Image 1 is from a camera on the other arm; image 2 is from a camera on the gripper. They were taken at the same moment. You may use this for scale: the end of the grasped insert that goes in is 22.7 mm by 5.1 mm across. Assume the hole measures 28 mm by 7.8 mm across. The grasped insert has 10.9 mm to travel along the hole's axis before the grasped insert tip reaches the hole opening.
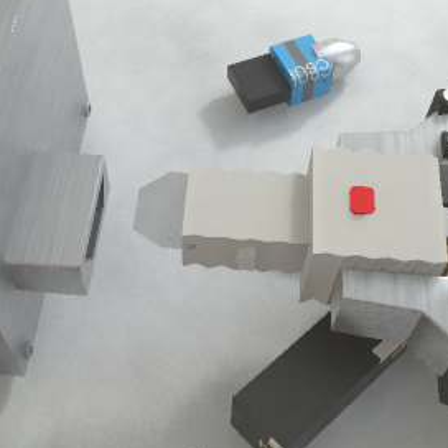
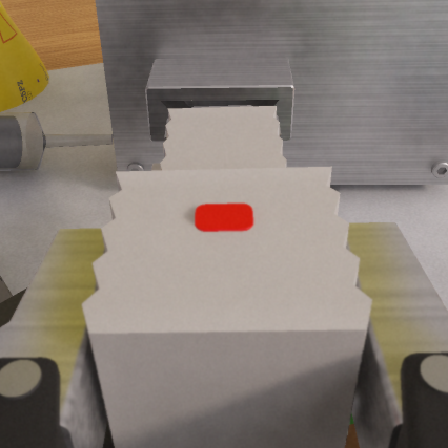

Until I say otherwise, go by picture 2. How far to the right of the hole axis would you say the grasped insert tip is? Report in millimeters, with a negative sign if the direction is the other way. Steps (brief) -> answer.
Leading end at (222, 111), hole at (219, 115)
Gap along the axis ≈ 10.9 mm
Pushed straight in, it lands at (222, 91)
Its miss has a component of 2.1 px to the right
Scale that way ≈ 4.24 px/mm
Offset = 2.1 / 4.24 = 0.5 mm
Final answer: 0.5
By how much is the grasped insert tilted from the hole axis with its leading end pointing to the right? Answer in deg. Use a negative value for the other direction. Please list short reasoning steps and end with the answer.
Leading end at (222, 111)
50 mm back along its center line: (225, 265)
If it were straight, that would be at (217, 259)
The difference has a component of 8.3 px to the right
At about 6.74 px/mm, that's 8.3 / 6.74 = 1.2 mm
Its back end leans asin(1.2 / 50) = 1° that way, so its leading end points to the left
Final answer: -1
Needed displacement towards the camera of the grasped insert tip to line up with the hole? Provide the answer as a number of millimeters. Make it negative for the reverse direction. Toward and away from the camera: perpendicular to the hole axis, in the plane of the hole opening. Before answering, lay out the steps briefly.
Picture 2: leading end at (222, 111), hole at (219, 115)
Picture 1: leading end at (136, 211), hole at (96, 224)
Let g be the gap along the axis, d the offset away from picture 2's camera, and s the offset to the right in picture 2
s ≈ 0.5 mm
In picture 2 it looks -0.8 mm out along the axis: 0.44 g + 0.9 d = -0.8
In picture 1 it looks 9.7 mm out along the axis: 0.98 g + 0.17 d + 0.12 s = 9.7
Solving: g = 10.9 mm, d = -6.2 mm
Final answer: -6.2
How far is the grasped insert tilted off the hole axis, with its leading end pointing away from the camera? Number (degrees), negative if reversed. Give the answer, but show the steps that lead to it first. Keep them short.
If it were straight, the grasped insert would be seen about 26° from end-on
It's seen about 27° from end-on
Its back end leans 27 - 26 = 1° further from the camera, so its leading end points nearer to the camera
Final answer: -1
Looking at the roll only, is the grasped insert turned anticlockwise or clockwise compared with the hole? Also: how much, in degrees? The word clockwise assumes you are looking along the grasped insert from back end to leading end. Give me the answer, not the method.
1° anticlockwise
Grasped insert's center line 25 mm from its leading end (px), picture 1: (236, 219)
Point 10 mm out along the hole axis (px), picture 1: (134, 227)
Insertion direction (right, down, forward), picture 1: [-0.99, -0.08, 0.06]
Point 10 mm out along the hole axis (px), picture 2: (219, 134)
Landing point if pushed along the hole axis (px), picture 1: (93, 208)
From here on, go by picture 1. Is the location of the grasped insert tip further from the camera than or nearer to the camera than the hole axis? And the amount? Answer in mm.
4.7 mm nearer
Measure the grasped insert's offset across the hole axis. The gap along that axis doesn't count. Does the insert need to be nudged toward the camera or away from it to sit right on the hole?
Away from it
